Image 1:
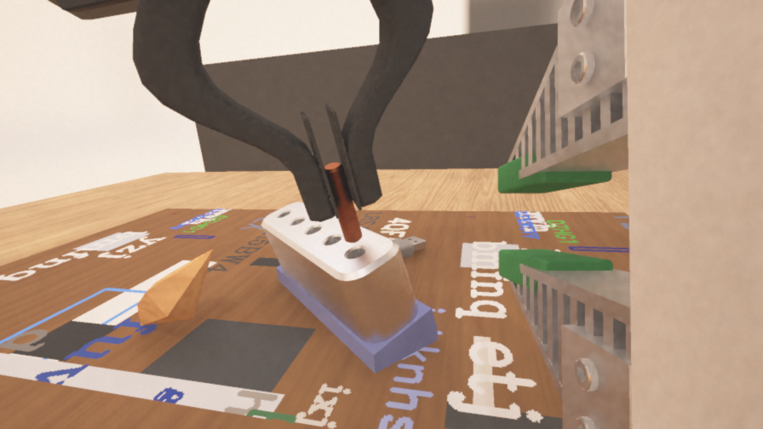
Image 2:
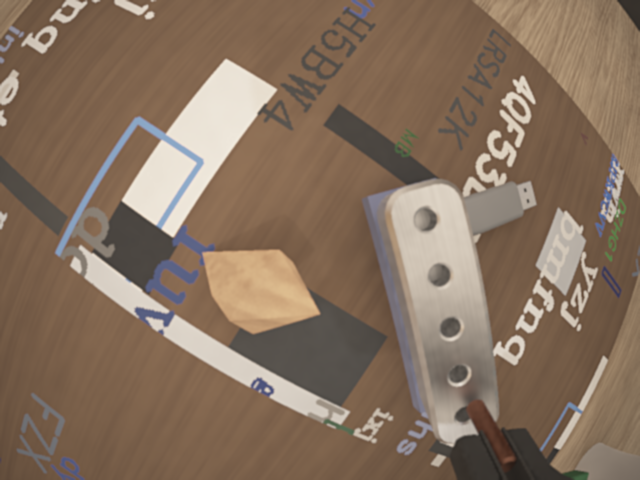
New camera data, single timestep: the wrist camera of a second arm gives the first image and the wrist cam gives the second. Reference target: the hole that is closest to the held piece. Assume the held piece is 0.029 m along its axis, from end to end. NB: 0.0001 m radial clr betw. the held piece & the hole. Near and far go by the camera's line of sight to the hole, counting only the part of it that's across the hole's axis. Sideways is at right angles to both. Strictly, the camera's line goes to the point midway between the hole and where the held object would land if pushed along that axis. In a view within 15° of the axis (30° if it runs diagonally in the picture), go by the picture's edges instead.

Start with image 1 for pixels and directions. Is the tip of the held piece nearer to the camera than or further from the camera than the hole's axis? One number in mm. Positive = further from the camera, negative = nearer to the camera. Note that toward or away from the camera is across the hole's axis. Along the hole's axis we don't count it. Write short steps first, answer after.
Image 1: tip at (354, 238), hole at (355, 252)
Image 2: tip at (474, 405), hole at (465, 415)
Let g be the gap along the axis, d the offset away from image 1's camera, and s the offset to the right in image 1
s ≈ 1.1 mm
In image 1 it looks 4.5 mm out along the axis: 0.88 g + 0.48 d = 4.5
In image 2 it looks -1.4 mm out along the axis: 0.63 g - 0.6 d + 0.49 s = -1.4
Solving: g = 2.1 mm, d = 5.5 mm
Answer: 5.5
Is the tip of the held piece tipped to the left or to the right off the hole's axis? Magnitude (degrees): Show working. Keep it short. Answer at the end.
Tip at (354, 238)
20 mm back along its center line: (339, 189)
If it were straight, that would be at (335, 188)
The difference has a component of 3.3 px to the right
At about 3.06 px/mm, that's 3.3 / 3.06 = 1.1 mm
Its rear end leans asin(1.1 / 20) = 3° that way, so its tip points to the left
Answer: 3 deg left
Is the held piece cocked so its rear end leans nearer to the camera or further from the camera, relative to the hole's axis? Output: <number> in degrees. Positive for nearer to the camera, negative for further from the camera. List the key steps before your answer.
Tip at (354, 238)
20 mm back along its center line: (339, 189)
If it were straight, that would be at (335, 188)
The difference has a component of 2.4 px nearer to the camera
At about 0.97 px/mm, that's 2.4 / 0.97 = 2.5 mm
Its rear end leans asin(2.5 / 20) = 7° that way, so its tip points further from the camera
Answer: 7
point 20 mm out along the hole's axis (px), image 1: (336, 200)
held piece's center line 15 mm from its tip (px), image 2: (490, 435)
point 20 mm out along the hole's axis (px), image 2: (484, 450)
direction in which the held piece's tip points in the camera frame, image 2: [0.04, -0.20, 0.98]
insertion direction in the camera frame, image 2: [0.08, -0.07, 0.99]
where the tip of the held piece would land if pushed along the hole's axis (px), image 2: (472, 402)
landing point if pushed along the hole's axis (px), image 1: (355, 243)
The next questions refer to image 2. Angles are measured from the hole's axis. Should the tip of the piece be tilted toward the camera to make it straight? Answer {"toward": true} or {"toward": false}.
{"toward": false}
